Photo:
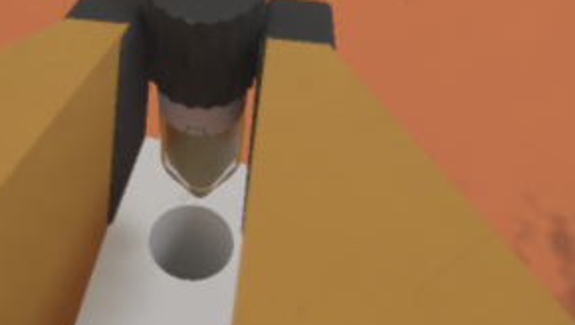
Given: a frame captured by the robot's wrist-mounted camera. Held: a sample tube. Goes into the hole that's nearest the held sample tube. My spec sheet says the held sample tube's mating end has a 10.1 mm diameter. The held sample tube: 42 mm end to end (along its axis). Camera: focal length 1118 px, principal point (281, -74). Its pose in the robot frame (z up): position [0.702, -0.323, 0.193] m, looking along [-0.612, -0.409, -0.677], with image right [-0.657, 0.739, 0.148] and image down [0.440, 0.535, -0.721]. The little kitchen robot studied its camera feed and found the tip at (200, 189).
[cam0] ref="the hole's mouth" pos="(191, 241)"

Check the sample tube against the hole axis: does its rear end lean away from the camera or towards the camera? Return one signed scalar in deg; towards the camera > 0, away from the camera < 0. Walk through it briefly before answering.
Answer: Tip at (200, 189)
30 mm back along its center line: (203, 48)
If it were straight, that would be at (227, 36)
The difference has a component of 15.1 px towards the camera
At about 6.93 px/mm, that's 15.1 / 6.93 = 2.2 mm
Its rear end leans asin(2.2 / 30) = 4° that way, so its tip points away from the camera
So: 4
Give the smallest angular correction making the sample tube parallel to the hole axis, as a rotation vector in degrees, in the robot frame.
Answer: [-1, -6, 0]
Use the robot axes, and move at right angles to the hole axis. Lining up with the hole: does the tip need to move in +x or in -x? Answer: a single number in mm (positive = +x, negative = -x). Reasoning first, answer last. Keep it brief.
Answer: Move right ≈ 0.1 mm, along [-0.59, 0.81, 0.00]
Move away from the camera ≈ 0.9 mm, along [-0.81, -0.59, 0.00]
x: 0.1 × -0.59 + 0.9 × -0.81 = -0.8 mm
So: -0.8
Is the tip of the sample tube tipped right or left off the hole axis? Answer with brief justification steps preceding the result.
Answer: Tip at (200, 189)
30 mm back along its center line: (203, 48)
If it were straight, that would be at (227, 36)
The difference has a component of 20.6 px left
At about 9.14 px/mm, that's 20.6 / 9.14 = 2.3 mm
Its rear end leans asin(2.3 / 30) = 4° that way, so its tip points right
So: right
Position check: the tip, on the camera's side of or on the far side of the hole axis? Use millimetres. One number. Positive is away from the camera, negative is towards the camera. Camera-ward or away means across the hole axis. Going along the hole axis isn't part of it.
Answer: -0.9
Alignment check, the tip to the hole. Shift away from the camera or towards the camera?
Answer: away
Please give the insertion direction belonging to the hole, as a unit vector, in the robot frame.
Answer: [0.00, 0.00, -1.00]
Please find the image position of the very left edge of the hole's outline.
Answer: (149, 234)
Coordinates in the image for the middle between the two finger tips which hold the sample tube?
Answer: (205, 70)
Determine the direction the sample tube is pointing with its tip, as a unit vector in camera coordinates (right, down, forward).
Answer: [-0.07, 0.68, 0.73]
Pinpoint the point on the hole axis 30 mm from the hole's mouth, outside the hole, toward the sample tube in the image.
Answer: (215, 108)
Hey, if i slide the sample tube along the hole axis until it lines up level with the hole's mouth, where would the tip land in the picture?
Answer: (189, 247)
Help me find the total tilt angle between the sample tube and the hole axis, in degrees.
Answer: 6
